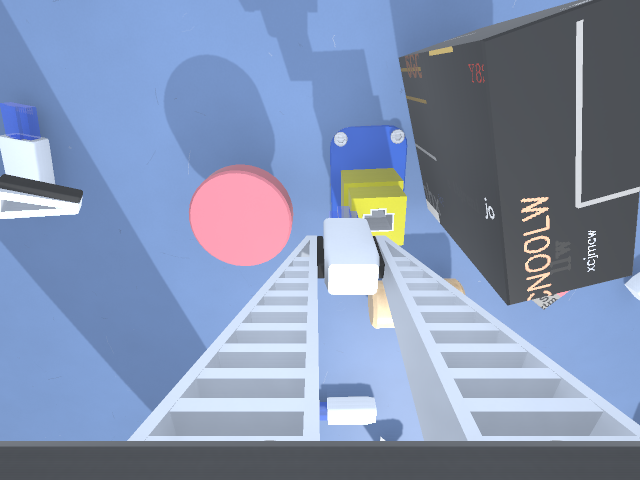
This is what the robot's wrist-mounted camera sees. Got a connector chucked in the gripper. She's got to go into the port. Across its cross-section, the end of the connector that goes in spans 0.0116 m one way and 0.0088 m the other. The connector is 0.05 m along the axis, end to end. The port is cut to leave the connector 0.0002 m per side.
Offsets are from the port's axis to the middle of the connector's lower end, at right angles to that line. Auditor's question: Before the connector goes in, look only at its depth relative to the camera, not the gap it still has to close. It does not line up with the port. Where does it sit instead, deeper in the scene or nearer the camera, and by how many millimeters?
Nearer the camera, 6.8 mm

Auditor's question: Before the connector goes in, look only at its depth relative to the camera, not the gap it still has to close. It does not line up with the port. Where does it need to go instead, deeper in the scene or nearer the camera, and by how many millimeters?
Deeper in the scene, 6.8 mm

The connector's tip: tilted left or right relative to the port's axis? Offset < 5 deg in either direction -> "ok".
ok

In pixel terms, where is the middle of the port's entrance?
[378, 222]

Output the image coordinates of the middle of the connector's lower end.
[342, 218]

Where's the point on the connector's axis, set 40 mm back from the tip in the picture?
[350, 263]

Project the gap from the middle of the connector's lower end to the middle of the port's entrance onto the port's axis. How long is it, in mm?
0.2 mm

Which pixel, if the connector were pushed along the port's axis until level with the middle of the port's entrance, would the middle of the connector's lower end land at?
[342, 218]

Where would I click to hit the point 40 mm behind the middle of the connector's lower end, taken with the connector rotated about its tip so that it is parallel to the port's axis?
[350, 263]
